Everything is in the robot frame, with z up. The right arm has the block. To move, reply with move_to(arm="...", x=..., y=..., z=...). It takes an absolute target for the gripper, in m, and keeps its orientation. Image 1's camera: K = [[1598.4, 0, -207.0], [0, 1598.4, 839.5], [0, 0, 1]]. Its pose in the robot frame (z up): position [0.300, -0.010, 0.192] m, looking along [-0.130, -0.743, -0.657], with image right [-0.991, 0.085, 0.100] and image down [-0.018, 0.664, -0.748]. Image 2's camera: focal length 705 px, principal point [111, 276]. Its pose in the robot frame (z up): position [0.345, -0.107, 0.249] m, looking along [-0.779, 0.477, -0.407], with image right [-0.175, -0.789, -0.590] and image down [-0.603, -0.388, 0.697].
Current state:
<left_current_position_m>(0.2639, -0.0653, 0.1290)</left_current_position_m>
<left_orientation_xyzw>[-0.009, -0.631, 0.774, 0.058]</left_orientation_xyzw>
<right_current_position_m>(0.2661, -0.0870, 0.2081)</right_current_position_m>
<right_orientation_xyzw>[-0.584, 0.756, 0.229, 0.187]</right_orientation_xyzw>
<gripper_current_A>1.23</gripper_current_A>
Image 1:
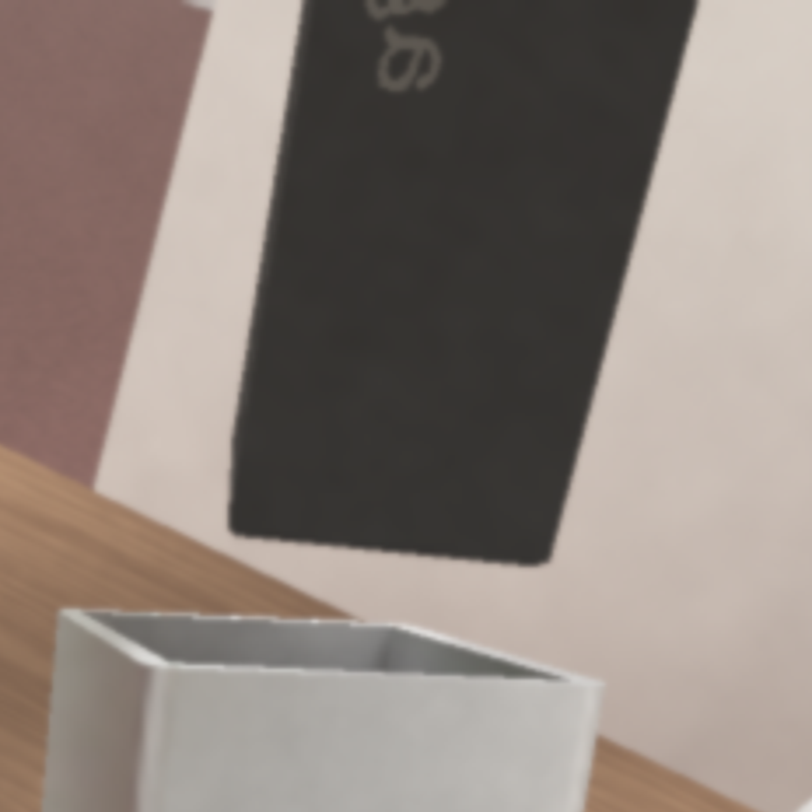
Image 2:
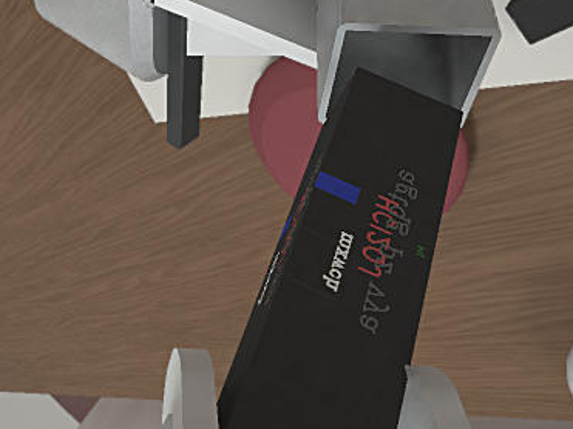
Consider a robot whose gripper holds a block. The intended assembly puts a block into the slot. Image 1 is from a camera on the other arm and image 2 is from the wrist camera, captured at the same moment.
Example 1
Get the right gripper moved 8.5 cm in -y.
move_to(arm="right", x=0.2661, y=-0.1720, z=0.2081)
